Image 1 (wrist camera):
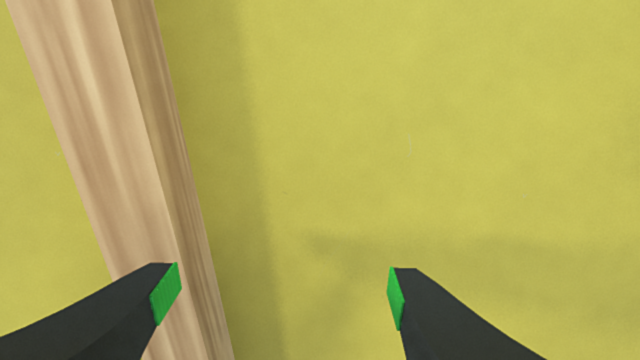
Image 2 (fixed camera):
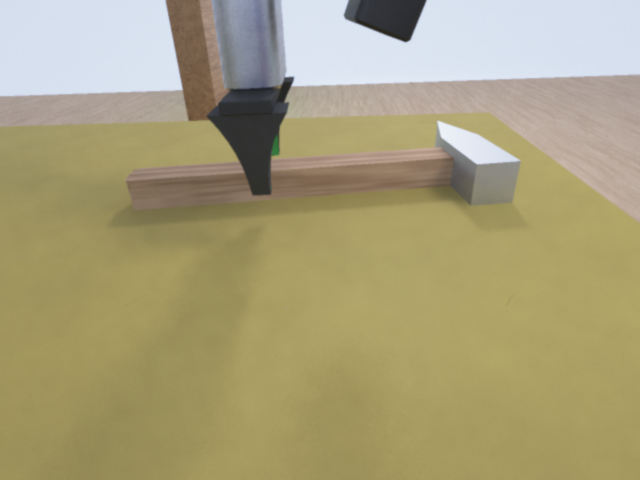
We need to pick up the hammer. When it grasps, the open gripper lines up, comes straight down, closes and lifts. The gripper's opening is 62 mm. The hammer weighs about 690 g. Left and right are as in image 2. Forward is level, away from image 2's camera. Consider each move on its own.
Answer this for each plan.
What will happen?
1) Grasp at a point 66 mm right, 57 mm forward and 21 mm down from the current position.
It swings in the fingers, since they grip too far from its center of mass.
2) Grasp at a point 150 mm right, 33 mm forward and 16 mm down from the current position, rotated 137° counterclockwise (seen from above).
It swings in the fingers, since they grip too far from its center of mass.
